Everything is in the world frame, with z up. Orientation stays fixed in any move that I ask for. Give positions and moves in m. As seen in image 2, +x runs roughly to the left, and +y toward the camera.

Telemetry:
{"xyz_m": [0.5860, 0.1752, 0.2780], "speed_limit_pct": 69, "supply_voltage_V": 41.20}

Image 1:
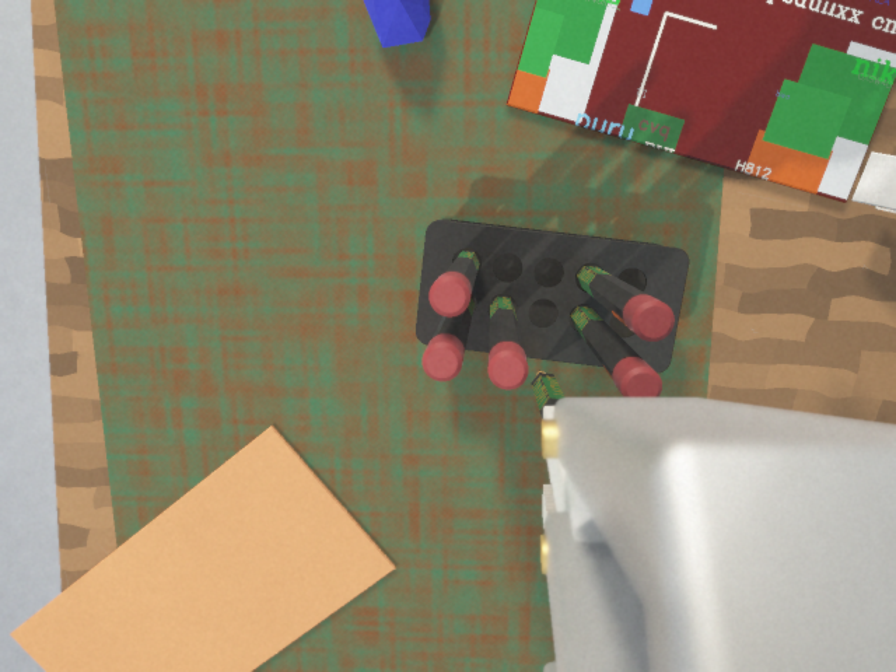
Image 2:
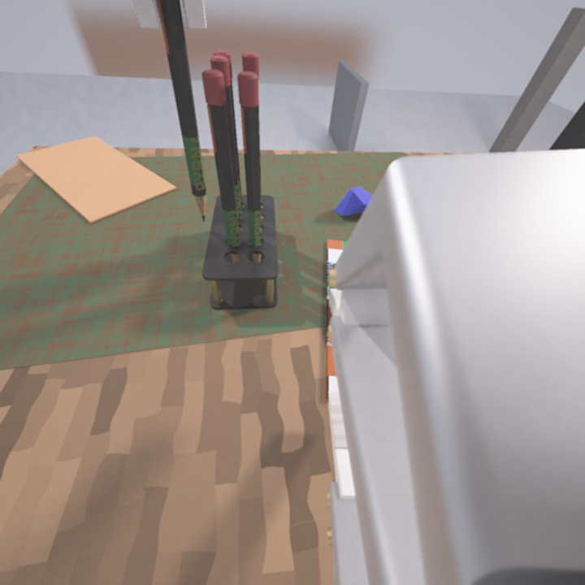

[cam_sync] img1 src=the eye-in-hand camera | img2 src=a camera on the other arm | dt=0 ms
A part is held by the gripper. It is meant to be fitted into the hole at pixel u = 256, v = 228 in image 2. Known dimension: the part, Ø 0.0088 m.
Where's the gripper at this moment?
[0.5860, 0.1752, 0.2780]
